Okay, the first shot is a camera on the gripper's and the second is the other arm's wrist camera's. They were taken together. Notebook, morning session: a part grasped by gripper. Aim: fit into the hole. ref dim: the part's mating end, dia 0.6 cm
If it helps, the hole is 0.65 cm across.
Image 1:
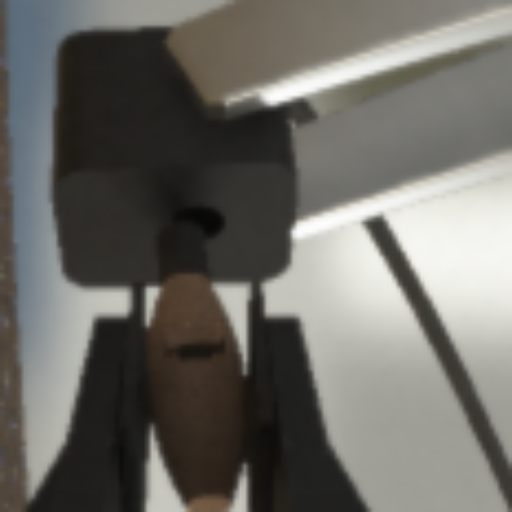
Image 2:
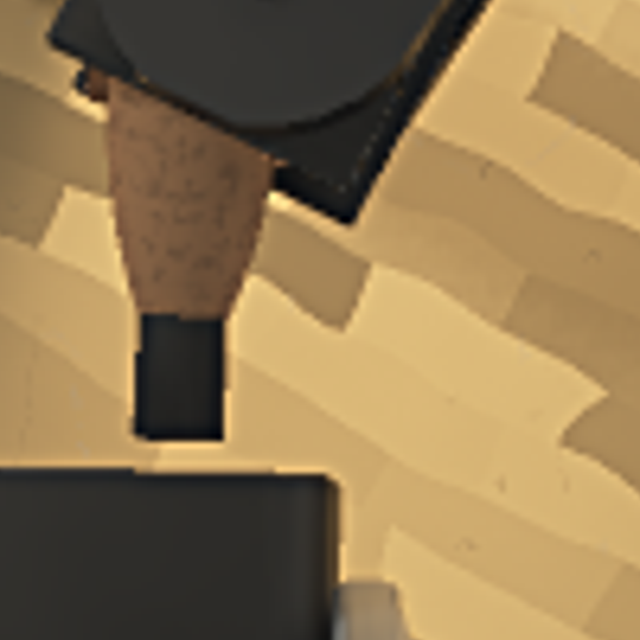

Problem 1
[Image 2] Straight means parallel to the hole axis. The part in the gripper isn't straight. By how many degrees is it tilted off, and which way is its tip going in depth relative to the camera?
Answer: 2°, tip away from the camera
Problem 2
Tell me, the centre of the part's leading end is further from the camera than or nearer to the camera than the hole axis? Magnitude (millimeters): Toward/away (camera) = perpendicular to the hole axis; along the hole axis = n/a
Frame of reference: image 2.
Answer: 2 mm further
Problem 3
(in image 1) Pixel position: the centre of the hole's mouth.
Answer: [198, 224]
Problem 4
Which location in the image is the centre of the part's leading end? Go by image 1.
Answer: [180, 236]
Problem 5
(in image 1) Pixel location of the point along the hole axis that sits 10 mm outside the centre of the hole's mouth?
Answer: [202, 288]
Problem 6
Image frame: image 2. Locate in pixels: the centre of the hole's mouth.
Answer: [165, 475]
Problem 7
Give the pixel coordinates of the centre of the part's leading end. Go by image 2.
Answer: [177, 441]
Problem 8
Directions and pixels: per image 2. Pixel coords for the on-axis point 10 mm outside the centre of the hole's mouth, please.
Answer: [170, 321]
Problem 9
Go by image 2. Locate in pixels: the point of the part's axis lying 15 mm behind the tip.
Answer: [188, 214]
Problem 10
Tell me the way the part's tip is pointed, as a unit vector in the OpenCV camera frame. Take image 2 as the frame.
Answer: [-0.04, 1.00, -0.08]
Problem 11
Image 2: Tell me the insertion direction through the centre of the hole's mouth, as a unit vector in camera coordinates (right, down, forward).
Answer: [-0.02, 0.99, -0.12]
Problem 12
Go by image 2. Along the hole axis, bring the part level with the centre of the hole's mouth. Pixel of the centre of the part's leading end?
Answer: [176, 476]
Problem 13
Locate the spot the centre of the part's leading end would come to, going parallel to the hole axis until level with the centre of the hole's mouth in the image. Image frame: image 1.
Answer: [179, 222]
